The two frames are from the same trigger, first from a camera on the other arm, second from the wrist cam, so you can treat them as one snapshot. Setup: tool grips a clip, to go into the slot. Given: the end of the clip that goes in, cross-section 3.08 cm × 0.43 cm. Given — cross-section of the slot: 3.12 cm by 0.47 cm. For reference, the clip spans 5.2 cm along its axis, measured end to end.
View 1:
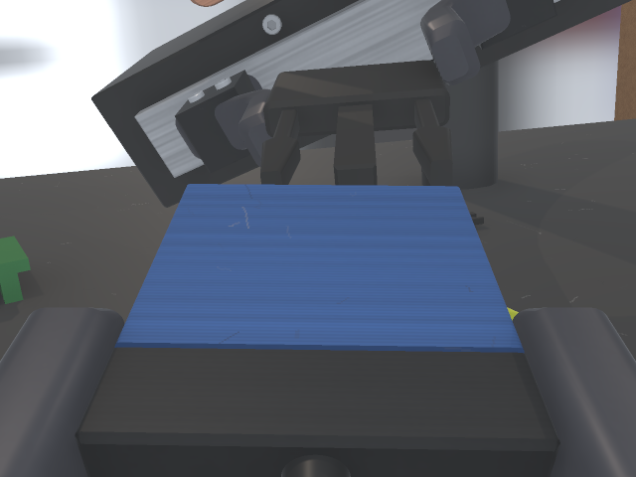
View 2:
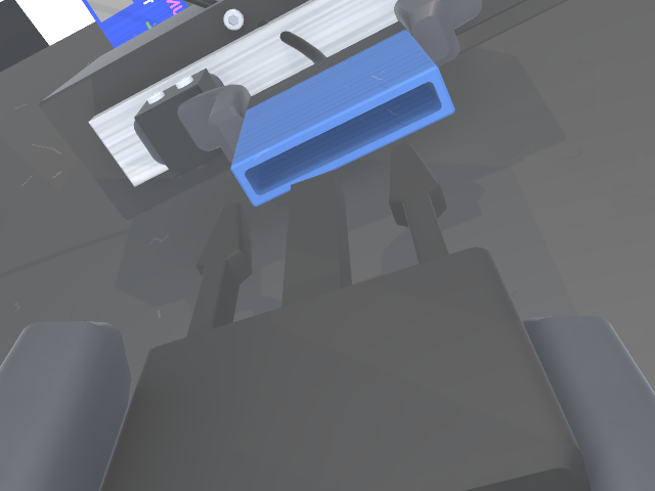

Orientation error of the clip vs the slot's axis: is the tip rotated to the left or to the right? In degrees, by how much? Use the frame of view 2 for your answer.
right, 1.3°

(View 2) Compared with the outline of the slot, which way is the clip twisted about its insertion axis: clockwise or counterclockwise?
It's twisted clockwise.

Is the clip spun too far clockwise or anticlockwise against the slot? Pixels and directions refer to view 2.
clockwise

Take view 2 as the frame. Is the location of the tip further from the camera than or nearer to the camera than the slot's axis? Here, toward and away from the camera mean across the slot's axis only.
further

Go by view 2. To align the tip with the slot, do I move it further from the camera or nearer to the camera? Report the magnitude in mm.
nearer, 3 mm

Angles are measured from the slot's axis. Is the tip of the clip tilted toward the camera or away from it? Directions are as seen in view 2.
toward

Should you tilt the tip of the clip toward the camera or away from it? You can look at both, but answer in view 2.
away

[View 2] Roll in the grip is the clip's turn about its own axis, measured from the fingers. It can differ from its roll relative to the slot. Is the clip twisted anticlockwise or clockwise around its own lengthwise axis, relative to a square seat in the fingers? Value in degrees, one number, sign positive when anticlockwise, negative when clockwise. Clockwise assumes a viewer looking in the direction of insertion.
20.7

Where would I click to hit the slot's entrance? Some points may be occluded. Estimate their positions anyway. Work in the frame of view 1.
(322, 210)

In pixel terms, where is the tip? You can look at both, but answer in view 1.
(355, 179)

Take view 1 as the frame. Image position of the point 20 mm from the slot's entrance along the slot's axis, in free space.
(324, 147)

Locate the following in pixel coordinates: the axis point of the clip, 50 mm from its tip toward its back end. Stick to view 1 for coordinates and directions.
(356, 84)

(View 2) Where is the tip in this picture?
(317, 189)

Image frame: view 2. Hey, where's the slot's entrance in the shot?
(341, 140)

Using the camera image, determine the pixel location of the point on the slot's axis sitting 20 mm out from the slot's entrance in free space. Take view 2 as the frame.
(349, 196)

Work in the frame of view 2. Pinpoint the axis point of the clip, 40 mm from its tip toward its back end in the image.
(319, 410)

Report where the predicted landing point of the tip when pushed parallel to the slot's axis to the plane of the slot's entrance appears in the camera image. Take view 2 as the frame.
(316, 159)

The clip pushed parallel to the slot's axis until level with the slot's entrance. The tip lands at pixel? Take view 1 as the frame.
(358, 217)

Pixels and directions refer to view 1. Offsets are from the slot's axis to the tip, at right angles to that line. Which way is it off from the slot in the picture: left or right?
Right

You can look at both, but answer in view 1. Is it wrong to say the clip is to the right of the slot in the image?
No
